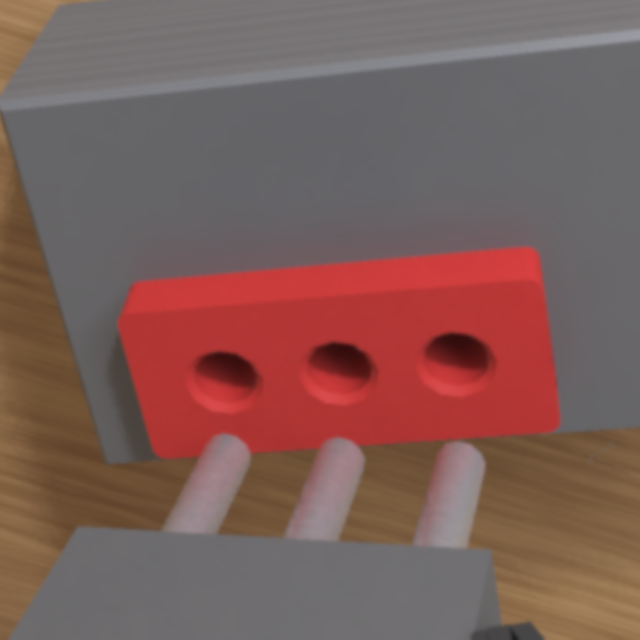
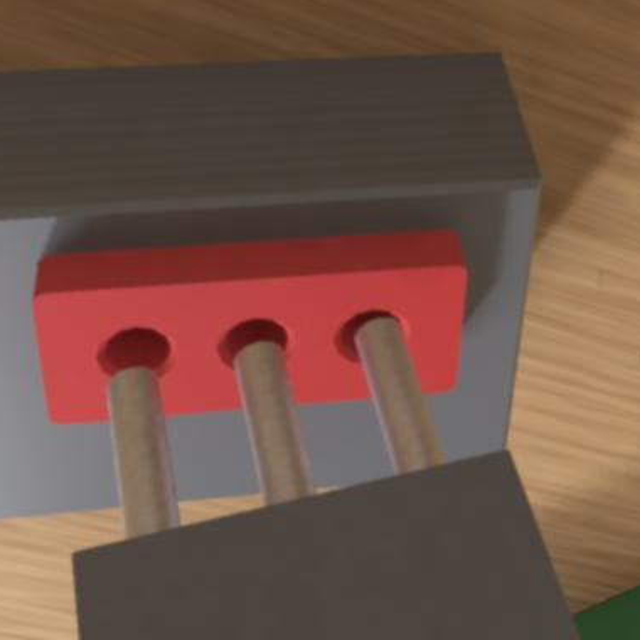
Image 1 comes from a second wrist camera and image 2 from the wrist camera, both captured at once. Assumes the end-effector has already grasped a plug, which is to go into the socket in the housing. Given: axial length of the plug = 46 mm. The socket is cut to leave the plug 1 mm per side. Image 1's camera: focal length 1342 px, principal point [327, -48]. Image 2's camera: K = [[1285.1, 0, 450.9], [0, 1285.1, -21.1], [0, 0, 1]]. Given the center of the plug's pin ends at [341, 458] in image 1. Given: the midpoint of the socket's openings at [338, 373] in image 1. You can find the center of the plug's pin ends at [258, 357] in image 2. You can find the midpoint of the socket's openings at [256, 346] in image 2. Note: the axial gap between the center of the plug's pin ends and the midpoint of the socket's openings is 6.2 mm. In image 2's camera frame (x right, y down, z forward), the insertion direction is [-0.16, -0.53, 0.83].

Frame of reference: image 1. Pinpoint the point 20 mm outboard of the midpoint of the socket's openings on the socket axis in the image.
[319, 526]

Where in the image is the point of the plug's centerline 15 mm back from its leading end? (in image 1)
[299, 567]

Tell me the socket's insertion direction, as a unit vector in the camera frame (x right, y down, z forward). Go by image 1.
[0.09, -0.39, 0.92]

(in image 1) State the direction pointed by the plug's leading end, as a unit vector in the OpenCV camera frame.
[0.26, -0.30, 0.92]

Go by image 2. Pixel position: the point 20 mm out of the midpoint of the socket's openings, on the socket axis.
[264, 515]

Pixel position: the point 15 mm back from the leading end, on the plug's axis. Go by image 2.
[290, 497]

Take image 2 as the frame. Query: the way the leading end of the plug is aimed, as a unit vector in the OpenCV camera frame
[-0.30, -0.61, 0.73]

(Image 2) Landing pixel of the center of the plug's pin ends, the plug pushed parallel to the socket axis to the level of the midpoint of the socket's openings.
[256, 309]

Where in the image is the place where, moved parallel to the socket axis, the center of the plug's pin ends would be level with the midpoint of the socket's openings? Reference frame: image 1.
[346, 414]

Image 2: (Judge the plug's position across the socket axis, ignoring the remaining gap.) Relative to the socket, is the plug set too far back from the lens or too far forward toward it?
Too far forward toward the lens, 5.3 mm.

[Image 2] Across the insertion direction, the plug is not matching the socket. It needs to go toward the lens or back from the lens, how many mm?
Back from the lens, 5.3 mm.

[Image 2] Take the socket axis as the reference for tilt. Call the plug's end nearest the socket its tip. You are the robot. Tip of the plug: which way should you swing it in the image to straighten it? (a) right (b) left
a

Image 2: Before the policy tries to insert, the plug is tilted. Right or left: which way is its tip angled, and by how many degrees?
Left, 8.5 degrees

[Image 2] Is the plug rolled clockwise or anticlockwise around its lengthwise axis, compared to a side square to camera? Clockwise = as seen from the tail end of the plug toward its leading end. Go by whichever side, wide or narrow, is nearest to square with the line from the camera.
Clockwise

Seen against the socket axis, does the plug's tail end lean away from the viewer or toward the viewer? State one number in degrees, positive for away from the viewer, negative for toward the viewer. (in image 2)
6.6

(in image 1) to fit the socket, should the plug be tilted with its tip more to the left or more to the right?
left

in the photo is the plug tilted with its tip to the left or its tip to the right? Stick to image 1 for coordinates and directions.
right
